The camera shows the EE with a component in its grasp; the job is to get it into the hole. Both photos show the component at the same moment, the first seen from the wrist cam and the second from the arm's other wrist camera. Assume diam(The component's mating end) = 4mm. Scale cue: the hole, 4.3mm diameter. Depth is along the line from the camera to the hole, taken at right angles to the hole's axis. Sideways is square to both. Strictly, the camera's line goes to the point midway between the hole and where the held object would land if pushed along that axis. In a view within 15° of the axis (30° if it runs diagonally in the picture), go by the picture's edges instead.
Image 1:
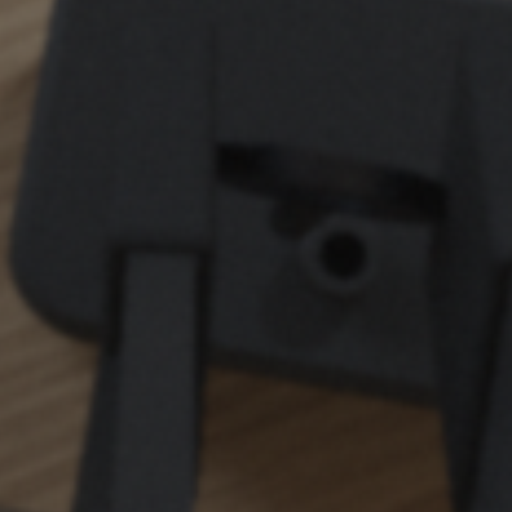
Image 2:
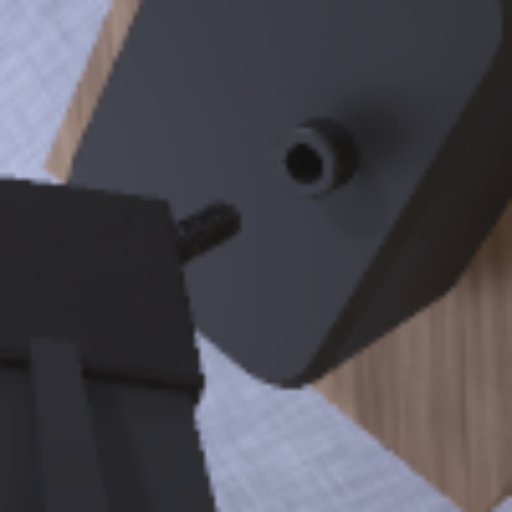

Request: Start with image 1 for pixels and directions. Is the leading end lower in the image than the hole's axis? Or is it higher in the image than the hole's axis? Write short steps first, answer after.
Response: Leading end at (291, 218), hole at (343, 255)
Gap along the axis ≈ 7.7 mm
Pushed straight in, it lands at (285, 225)
Its miss has a component of 30.4 px up in the image
Scale that way ≈ 11.43 px/mm
Offset = 30.4 / 11.43 = 2.7 mm
So: Higher
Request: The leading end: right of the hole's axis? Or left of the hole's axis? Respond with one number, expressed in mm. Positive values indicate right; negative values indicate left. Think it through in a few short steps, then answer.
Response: Leading end at (291, 218), hole at (343, 255)
Gap along the axis ≈ 7.7 mm
Pushed straight in, it lands at (285, 225)
Its miss has a component of 57.3 px left
Scale that way ≈ 11.38 px/mm
Offset = 57.3 / 11.38 = 5.0 mm
So: -5.0
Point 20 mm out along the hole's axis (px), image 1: (366, 240)
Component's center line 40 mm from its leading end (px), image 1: (334, 174)
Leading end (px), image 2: (225, 219)
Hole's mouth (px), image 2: (304, 164)
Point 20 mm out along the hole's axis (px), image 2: (184, 228)
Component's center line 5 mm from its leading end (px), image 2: (195, 235)
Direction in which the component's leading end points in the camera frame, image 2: [0.72, -0.34, 0.60]
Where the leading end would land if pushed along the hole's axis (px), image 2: (269, 195)
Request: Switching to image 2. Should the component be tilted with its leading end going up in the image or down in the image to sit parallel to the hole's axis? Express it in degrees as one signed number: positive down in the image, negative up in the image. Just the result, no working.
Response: 0
